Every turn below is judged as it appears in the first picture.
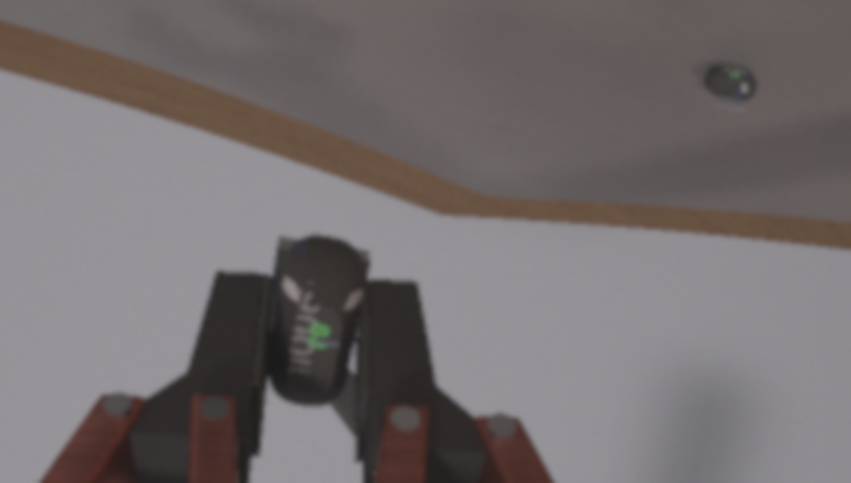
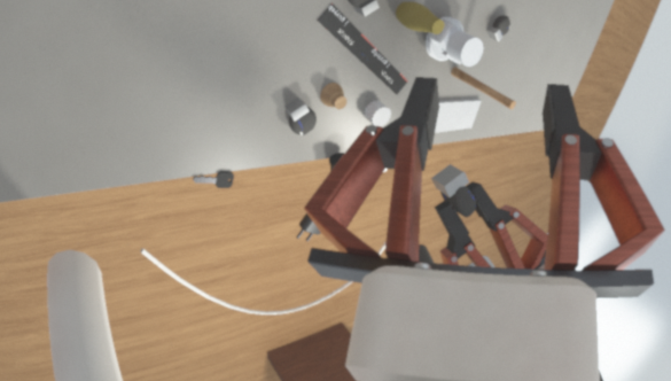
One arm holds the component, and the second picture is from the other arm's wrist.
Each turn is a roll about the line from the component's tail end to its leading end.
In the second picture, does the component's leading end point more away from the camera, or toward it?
Toward

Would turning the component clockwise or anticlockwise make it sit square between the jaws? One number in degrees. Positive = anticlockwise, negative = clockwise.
6
